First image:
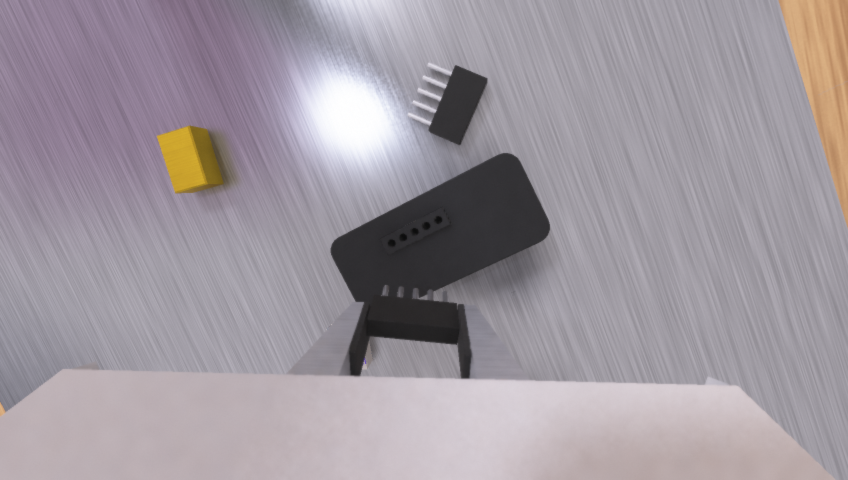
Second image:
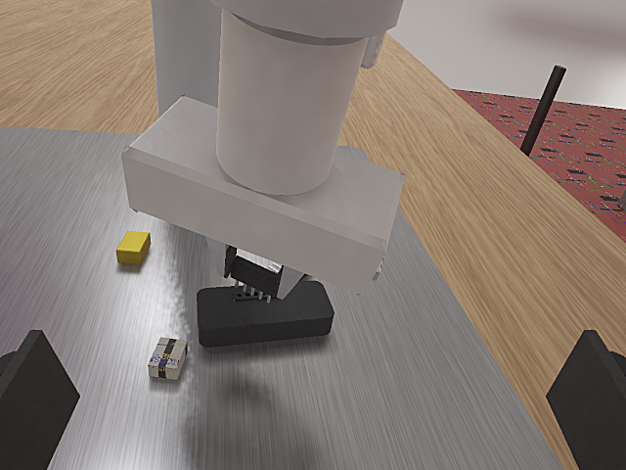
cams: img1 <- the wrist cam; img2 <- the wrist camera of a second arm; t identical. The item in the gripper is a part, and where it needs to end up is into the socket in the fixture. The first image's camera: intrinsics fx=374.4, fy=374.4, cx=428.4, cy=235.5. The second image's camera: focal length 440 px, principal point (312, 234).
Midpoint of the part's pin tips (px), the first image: (415, 290)
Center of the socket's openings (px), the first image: (414, 231)
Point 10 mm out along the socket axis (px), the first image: (409, 235)
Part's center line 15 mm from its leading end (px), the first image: (414, 314)
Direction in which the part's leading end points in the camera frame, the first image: [0.01, -0.36, 0.93]
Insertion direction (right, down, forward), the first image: [0.13, -0.14, 0.98]
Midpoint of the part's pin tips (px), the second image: (252, 293)
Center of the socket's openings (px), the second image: (255, 293)
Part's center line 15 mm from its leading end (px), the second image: (254, 278)
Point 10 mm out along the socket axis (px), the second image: (256, 281)
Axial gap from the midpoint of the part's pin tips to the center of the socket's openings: 16.2 mm
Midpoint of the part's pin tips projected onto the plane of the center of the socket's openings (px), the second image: (250, 314)
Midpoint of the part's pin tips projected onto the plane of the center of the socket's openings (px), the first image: (422, 278)
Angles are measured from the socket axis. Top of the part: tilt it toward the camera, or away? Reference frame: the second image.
Away
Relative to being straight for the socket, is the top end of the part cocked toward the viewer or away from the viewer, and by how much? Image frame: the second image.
Toward the viewer, 15°
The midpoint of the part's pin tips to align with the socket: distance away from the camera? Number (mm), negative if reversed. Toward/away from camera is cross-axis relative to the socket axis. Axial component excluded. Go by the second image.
18.4
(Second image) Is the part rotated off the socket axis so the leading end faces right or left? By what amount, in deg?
3 deg left
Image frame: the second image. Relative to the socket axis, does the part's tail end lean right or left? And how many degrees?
3 deg right
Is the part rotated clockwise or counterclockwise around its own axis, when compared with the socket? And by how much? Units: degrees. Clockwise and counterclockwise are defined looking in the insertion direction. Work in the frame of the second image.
35 deg clockwise
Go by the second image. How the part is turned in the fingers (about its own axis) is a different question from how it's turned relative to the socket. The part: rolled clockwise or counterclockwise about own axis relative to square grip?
Clockwise
